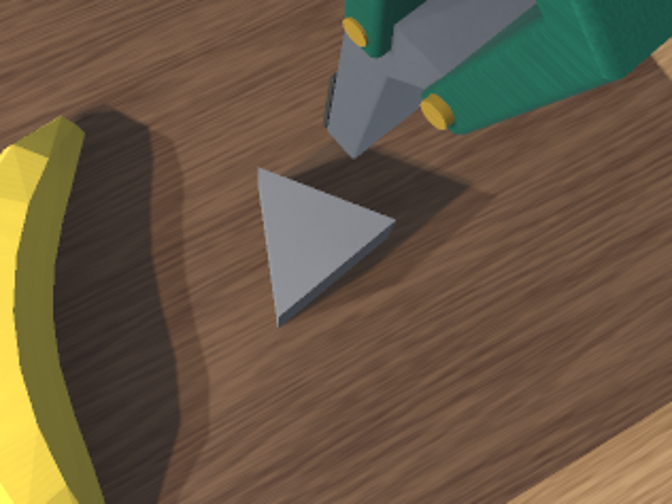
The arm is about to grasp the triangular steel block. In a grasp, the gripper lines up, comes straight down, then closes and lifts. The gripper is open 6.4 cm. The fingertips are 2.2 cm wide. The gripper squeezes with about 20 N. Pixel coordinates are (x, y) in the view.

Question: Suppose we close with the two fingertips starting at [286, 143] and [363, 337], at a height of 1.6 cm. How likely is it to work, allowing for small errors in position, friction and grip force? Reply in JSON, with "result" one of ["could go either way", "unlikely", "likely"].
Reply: {"result": "could go either way"}
